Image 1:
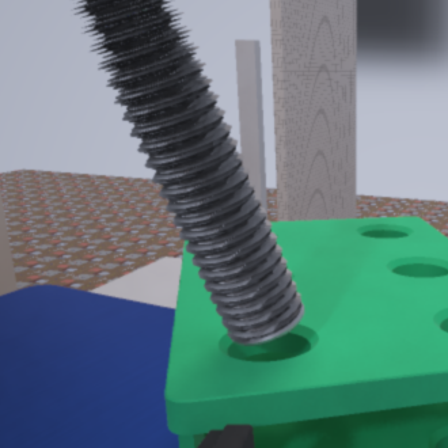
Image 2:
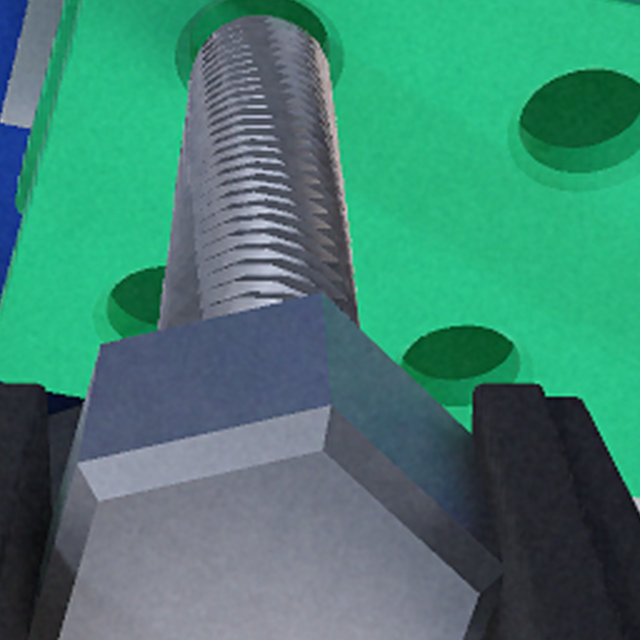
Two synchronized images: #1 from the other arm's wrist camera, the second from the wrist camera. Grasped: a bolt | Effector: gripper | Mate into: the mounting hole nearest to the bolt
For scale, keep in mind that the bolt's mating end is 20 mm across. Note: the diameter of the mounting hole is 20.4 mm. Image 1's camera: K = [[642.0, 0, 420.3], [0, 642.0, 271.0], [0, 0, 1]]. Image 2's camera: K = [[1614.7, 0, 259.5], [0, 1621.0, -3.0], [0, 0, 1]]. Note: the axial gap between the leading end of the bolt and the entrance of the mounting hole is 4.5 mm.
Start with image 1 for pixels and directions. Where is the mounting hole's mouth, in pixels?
x=269, y=340
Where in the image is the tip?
x=268, y=323
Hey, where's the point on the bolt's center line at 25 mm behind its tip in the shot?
x=229, y=235
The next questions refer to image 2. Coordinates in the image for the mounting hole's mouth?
x=259, y=58
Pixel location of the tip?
x=259, y=78
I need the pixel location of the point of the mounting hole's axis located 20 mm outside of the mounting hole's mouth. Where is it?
x=260, y=150
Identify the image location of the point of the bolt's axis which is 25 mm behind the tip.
x=259, y=142
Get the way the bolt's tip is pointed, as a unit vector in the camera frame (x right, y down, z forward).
[0.00, -0.28, 0.96]
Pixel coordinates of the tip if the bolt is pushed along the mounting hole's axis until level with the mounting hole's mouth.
x=259, y=58
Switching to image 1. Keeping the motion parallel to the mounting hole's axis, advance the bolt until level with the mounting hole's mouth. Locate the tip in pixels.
x=269, y=340
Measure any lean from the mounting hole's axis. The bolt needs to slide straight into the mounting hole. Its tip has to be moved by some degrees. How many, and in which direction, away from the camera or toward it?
7 degrees, toward the camera.
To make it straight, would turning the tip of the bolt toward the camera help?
Yes
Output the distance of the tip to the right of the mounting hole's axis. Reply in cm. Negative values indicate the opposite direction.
0.0
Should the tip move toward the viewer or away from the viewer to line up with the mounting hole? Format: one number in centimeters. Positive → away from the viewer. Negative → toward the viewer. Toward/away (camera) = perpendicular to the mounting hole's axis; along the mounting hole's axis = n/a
0.0
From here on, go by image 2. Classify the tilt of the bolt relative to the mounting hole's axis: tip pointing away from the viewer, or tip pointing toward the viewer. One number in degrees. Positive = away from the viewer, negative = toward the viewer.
20
